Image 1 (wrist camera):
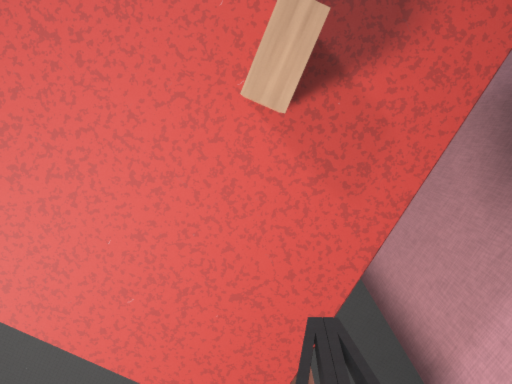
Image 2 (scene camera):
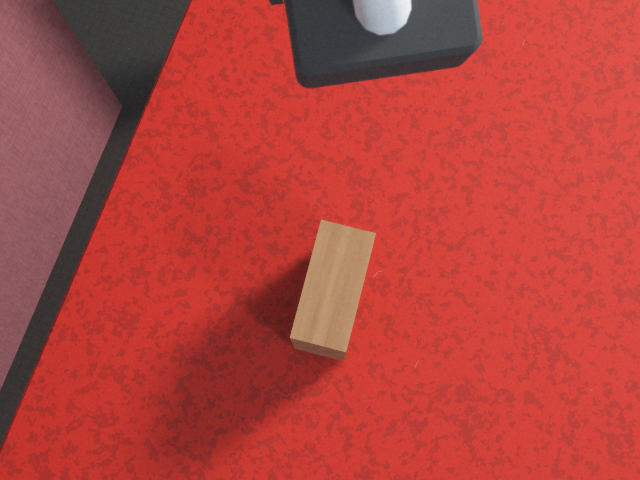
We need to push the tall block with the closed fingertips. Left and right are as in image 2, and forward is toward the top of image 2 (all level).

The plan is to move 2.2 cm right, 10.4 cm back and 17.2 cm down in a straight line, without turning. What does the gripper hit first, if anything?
The tall block
